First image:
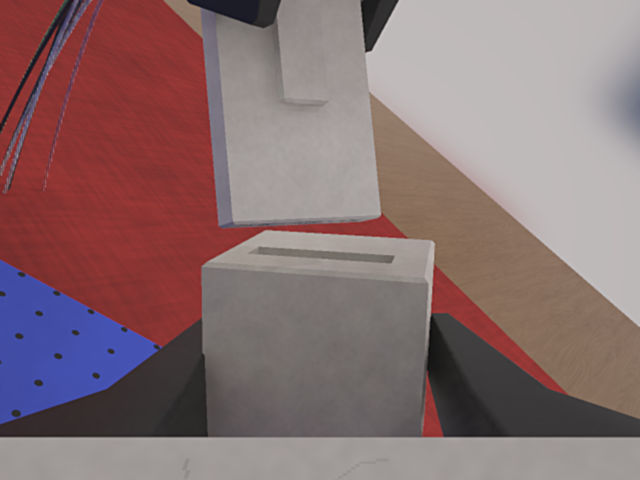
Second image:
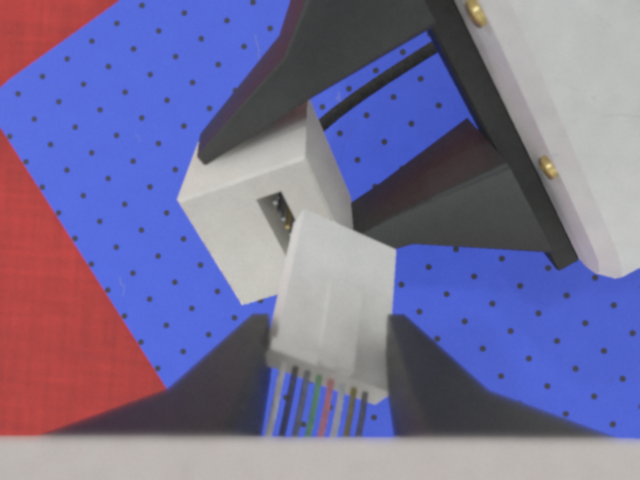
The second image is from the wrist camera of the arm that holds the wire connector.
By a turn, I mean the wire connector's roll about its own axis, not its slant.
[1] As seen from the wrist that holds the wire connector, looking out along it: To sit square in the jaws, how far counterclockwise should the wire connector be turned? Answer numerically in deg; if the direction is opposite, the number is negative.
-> 27
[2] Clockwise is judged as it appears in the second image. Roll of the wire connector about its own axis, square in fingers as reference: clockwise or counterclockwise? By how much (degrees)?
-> 27 degrees clockwise
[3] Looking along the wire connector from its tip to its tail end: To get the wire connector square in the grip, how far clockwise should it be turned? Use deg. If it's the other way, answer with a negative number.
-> 27
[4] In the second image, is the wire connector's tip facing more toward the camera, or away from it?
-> Away
